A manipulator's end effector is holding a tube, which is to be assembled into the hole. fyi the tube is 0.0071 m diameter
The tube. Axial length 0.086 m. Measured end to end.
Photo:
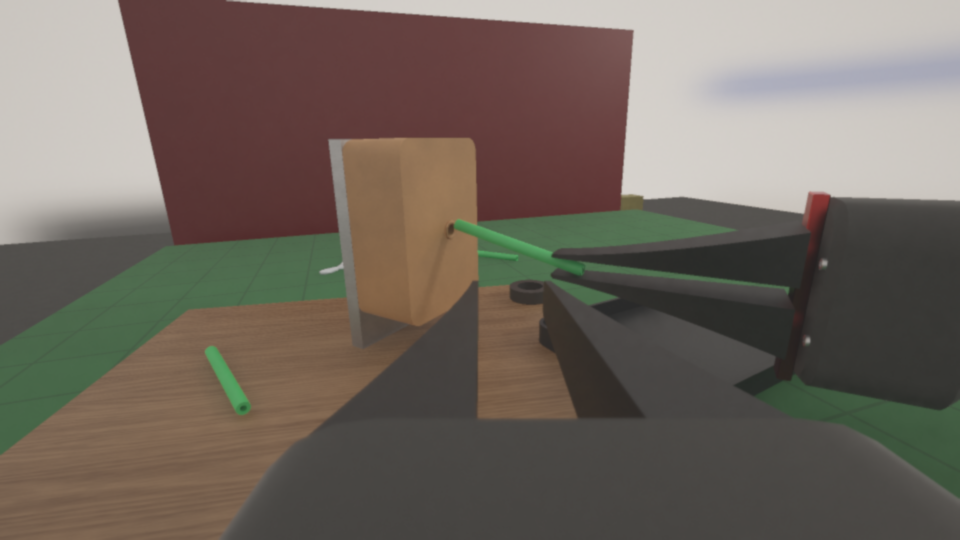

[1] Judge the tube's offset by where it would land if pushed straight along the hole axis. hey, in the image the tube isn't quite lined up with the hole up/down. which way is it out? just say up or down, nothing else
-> up
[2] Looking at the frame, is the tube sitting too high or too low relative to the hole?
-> Too high
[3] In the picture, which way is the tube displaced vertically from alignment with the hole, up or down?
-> Up
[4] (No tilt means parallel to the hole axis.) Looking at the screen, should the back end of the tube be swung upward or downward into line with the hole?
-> upward
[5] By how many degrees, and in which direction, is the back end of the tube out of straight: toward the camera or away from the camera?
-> 4°, away from the camera
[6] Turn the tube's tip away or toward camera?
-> away
